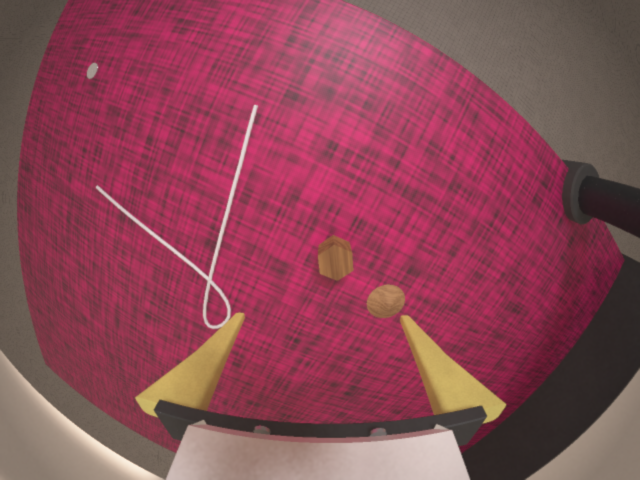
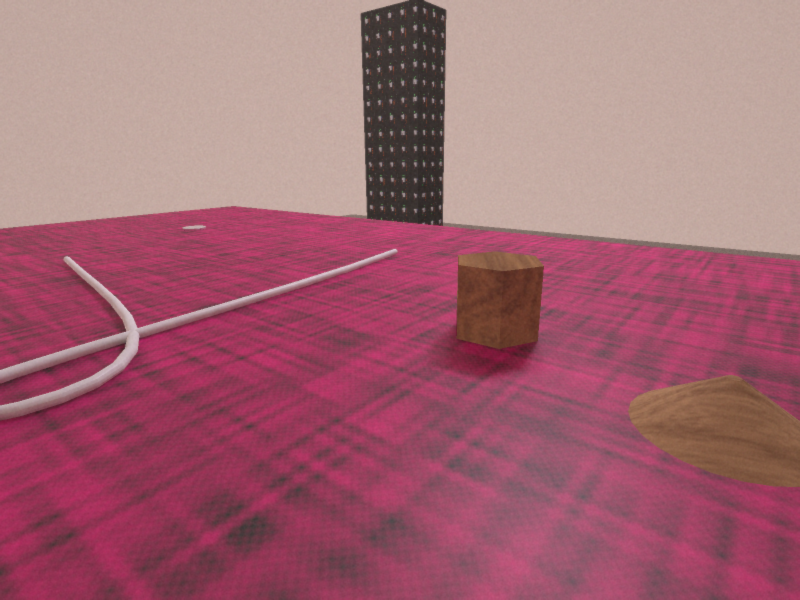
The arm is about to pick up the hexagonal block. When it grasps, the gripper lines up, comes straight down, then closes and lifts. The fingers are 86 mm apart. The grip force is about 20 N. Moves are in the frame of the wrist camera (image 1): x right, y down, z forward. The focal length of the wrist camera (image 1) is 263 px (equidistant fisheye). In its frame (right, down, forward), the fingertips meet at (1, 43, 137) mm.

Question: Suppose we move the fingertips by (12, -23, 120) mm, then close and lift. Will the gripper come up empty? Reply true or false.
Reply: false

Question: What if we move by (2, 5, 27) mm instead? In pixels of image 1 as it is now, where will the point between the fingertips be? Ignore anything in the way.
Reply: (325, 313)

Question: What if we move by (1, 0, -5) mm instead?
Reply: (324, 322)
